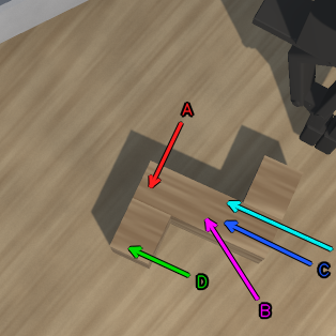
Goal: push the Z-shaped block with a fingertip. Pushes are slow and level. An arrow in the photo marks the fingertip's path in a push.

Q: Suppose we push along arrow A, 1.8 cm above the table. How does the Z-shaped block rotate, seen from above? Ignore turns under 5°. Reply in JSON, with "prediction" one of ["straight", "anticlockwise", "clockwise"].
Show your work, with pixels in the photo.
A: The push goes from [180, 123] to [151, 185].
In the photo, it goes mostly down.
The center of mass is at [205, 213].
The push's line passes left of the center of mass.
Pushing down, left of the center of mass, turns it counterclockwise.
Answer: {"prediction": "anticlockwise"}
